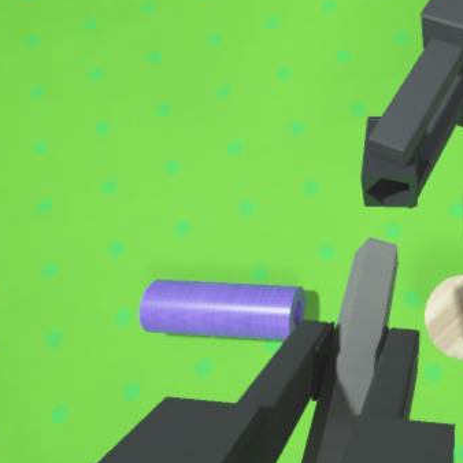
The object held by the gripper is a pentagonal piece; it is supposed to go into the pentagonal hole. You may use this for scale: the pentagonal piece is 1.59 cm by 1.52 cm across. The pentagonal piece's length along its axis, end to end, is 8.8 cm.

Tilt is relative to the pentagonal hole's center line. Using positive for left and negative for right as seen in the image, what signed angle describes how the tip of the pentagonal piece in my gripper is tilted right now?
-5.7°

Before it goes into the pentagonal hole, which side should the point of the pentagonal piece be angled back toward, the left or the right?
It should be angled back toward the left.

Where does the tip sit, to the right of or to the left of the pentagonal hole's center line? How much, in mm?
left, 2.4 mm

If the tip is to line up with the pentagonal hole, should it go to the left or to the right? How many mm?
right, 2.4 mm

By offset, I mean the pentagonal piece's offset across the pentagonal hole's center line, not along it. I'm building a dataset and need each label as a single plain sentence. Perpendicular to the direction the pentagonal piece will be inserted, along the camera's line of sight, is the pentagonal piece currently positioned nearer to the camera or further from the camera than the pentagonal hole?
It is positioned further from the camera.

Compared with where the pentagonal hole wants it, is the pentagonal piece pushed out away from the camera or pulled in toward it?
Pushed out

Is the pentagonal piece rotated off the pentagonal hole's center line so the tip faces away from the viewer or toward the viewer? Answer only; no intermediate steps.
away

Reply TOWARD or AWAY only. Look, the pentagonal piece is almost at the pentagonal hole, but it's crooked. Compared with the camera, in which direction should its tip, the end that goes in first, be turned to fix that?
TOWARD

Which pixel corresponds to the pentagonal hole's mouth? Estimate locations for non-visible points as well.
[389, 192]

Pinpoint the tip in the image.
[379, 251]

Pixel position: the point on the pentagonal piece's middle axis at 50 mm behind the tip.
[350, 385]

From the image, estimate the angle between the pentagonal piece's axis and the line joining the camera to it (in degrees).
47.9°

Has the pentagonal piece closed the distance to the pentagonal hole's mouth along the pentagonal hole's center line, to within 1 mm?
no

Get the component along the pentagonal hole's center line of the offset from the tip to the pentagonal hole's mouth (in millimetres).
21.5 mm

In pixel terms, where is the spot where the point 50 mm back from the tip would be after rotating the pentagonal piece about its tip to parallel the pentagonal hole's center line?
[367, 402]

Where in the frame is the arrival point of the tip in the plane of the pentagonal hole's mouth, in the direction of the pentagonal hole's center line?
[382, 201]
